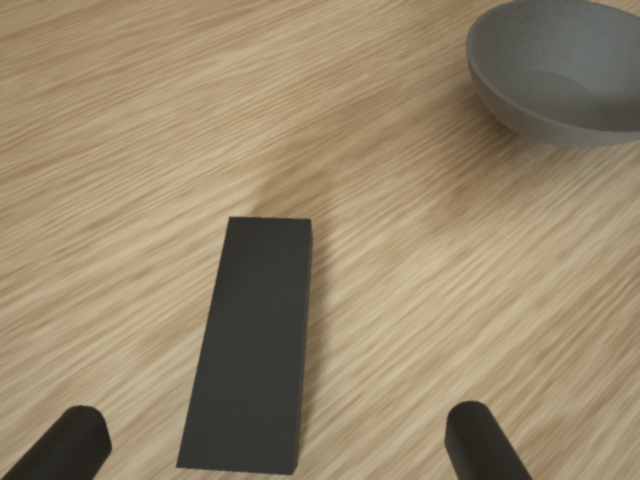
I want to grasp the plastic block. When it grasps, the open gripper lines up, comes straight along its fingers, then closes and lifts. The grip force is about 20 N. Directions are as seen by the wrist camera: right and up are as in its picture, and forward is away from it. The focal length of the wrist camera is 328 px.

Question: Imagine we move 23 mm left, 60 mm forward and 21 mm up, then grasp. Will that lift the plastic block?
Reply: Yes

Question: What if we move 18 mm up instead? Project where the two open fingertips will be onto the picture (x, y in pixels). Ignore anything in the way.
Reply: (112, 360) and (443, 356)
